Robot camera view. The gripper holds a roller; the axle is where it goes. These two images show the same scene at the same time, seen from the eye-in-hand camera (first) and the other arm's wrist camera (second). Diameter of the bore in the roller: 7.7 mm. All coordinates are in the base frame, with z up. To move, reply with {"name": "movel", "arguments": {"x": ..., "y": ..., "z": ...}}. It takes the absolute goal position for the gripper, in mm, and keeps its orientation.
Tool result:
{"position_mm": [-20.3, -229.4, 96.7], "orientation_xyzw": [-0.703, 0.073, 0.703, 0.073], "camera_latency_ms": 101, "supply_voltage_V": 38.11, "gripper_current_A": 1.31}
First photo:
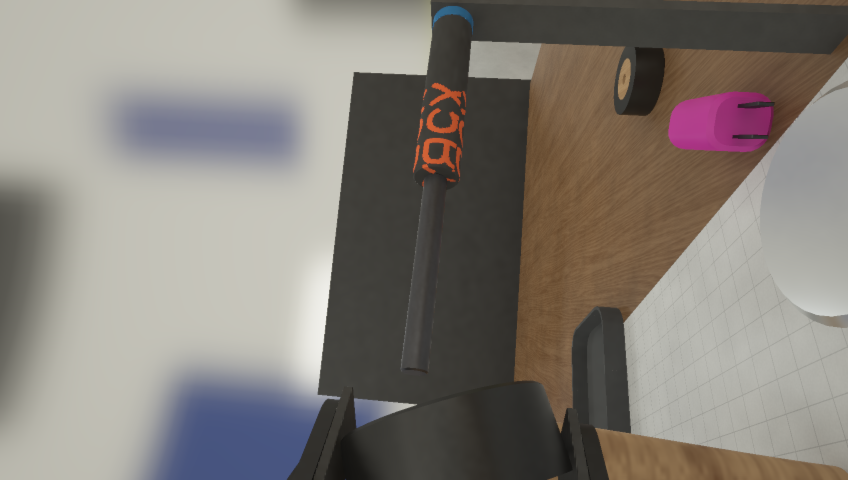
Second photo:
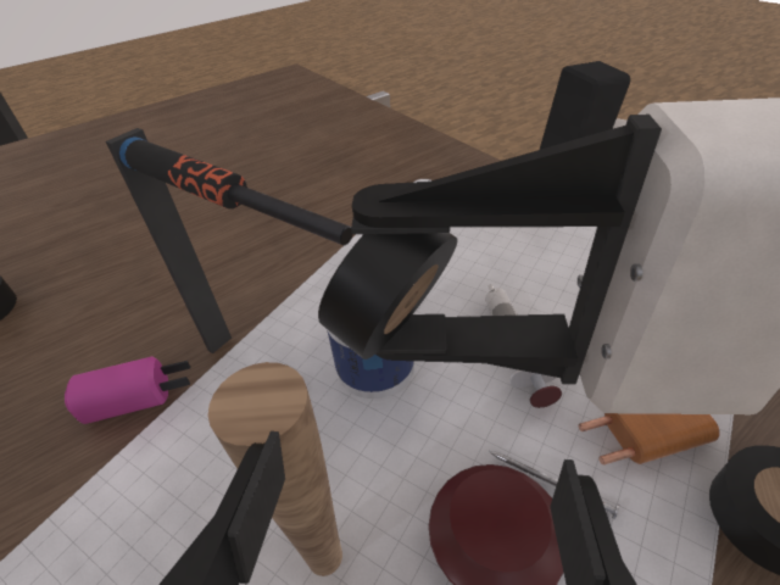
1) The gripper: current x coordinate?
-20.3 mm
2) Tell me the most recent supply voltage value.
38.11 V
